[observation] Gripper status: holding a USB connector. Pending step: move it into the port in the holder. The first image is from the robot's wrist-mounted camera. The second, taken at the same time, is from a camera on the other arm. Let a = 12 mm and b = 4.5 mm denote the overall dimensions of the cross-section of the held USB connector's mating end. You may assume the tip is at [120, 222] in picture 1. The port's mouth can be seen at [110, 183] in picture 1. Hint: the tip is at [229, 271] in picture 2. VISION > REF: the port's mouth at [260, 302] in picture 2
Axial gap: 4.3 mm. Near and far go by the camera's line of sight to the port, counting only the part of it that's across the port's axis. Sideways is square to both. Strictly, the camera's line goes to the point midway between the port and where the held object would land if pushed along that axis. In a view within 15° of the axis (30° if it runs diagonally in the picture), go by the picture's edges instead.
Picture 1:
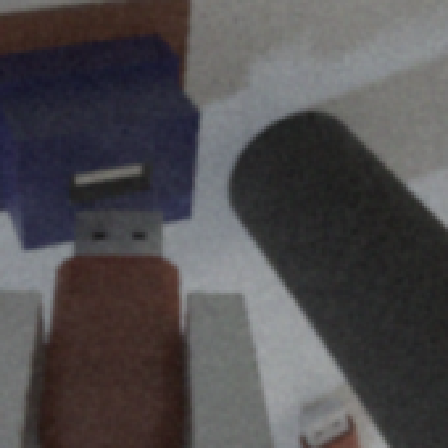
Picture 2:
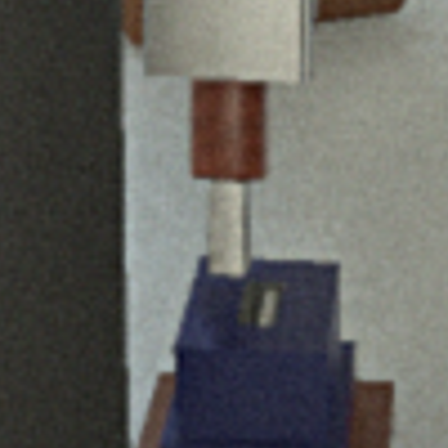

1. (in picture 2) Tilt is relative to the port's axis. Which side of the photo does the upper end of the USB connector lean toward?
The right.
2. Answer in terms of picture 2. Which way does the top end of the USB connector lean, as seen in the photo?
Right
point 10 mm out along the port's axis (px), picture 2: [259, 232]
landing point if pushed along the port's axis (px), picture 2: [230, 301]
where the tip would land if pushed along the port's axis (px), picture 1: [110, 205]
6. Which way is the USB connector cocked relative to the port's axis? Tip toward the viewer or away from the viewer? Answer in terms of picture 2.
toward
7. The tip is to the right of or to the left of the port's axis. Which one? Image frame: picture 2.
left
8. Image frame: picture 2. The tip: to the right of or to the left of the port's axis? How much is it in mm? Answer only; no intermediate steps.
left, 3.9 mm
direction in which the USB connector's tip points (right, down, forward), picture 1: [0.02, -0.68, 0.74]
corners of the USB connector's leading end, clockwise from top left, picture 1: [76, 209], [163, 210], [162, 235], [78, 234]
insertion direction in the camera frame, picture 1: [-0.33, -0.64, 0.69]
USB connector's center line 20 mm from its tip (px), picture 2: [231, 114]
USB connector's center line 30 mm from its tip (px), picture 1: [113, 385]
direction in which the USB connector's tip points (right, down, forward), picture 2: [-0.05, 0.98, 0.18]
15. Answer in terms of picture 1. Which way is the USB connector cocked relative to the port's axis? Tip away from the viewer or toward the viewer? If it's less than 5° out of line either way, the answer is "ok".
away
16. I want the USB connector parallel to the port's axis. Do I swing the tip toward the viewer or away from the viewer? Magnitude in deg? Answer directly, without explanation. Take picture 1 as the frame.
toward, 8°
